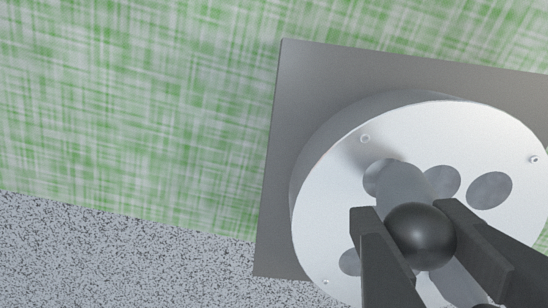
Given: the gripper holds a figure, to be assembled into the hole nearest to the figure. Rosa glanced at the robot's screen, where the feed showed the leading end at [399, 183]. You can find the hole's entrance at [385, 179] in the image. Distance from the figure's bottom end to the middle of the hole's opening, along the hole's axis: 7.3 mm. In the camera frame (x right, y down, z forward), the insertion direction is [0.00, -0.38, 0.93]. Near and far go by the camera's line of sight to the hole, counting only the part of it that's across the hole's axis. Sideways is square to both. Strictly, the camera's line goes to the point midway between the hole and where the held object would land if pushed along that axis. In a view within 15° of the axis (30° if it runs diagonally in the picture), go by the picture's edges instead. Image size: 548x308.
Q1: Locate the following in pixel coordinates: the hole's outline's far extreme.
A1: [398, 193]
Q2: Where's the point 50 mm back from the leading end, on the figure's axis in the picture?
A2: [412, 223]
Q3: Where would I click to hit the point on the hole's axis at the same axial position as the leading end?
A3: [390, 185]
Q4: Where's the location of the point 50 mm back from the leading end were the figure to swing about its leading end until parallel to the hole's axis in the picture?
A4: [456, 245]
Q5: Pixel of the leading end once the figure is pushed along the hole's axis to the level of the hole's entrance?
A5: [394, 177]
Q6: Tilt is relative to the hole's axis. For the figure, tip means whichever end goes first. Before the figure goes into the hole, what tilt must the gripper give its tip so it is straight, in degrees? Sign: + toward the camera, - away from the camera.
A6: +21°
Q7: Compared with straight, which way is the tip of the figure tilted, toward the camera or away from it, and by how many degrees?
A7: Away from the camera, 21°
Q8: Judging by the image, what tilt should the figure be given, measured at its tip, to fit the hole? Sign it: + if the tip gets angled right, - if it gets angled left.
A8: -8°
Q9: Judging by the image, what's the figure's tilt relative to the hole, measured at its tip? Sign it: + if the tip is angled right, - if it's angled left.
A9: 8°
